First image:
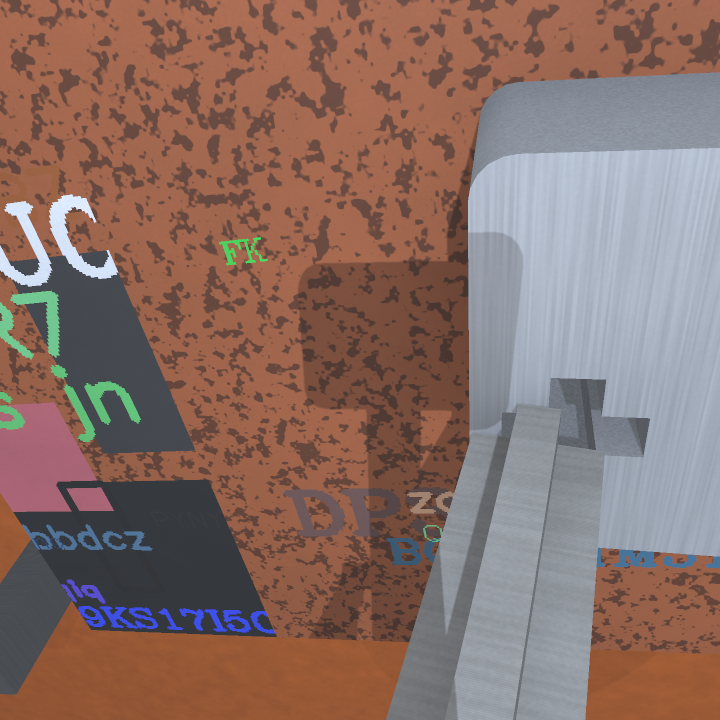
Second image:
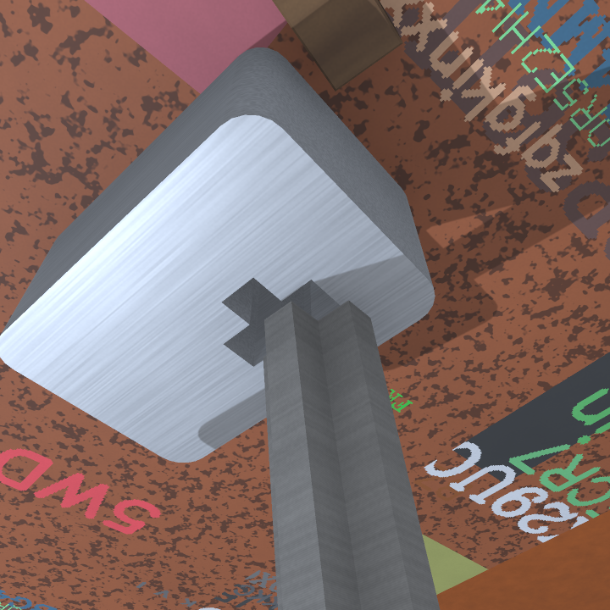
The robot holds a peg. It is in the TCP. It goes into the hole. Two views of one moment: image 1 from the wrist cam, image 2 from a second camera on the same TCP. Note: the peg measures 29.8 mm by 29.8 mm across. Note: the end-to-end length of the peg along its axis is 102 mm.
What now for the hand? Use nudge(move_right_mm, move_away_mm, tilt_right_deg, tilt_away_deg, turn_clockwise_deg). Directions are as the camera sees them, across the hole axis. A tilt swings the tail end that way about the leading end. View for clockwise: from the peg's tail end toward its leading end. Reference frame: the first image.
nudge(8.5, -4.4, 8, 2, -1)
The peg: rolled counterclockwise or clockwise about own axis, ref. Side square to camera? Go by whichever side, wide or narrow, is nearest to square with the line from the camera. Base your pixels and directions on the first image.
counterclockwise
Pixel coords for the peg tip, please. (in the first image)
(535, 456)
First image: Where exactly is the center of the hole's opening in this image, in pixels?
(572, 434)
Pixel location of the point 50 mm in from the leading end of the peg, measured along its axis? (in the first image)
(501, 639)
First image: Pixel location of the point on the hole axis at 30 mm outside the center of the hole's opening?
(581, 535)
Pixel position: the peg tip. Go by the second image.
(315, 337)
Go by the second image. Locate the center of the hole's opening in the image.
(280, 325)
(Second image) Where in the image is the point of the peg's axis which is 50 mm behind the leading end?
(341, 515)
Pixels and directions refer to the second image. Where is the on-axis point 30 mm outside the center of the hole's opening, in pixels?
(278, 410)
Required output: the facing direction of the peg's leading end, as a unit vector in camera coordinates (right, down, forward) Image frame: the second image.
[-0.09, -0.70, 0.71]
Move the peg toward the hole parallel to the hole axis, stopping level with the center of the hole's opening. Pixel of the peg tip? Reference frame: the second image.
(315, 332)
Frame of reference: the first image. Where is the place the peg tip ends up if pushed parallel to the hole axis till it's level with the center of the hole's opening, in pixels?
(535, 450)
